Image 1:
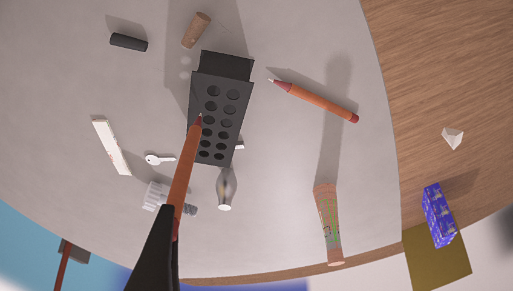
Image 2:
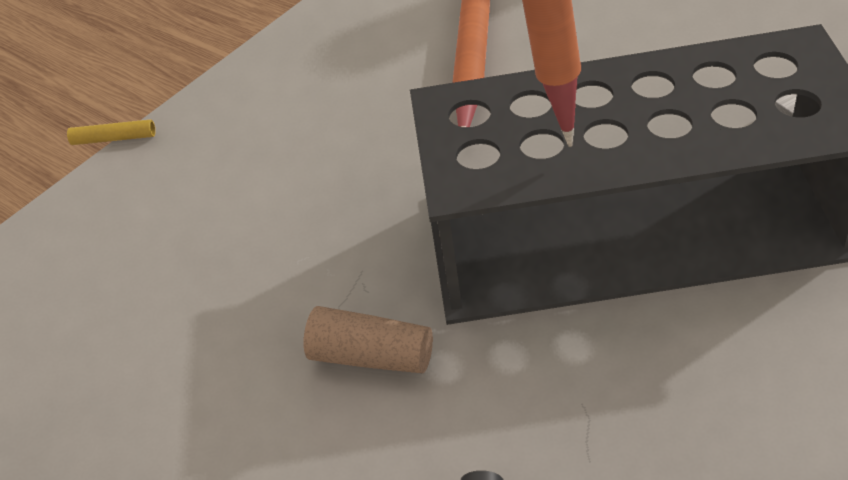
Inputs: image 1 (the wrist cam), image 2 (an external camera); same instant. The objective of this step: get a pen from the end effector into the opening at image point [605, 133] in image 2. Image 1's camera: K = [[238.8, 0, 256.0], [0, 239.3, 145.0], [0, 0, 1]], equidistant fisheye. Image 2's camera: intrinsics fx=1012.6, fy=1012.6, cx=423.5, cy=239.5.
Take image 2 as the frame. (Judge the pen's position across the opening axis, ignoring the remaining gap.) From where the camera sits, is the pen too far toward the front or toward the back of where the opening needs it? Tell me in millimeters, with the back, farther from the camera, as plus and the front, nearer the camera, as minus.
-9.7 mm
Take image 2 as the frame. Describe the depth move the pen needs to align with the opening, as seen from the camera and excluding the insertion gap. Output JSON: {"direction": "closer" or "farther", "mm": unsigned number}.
{"direction": "farther", "mm": 9.7}
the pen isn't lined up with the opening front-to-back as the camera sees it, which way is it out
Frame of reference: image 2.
forward, toward the camera
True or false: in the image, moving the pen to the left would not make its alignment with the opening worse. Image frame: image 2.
False
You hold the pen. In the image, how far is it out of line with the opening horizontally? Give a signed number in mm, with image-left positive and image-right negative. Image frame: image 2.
+8.8 mm
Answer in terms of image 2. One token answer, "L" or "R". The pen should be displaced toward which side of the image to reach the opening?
R
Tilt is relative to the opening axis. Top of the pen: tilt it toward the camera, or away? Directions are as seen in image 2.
Away
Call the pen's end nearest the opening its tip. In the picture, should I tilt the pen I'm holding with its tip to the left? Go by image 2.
Yes
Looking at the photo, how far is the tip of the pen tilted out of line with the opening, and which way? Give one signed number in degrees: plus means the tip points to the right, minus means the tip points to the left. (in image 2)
6°
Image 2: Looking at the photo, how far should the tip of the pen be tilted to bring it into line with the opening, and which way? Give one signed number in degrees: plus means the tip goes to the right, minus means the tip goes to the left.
-6°
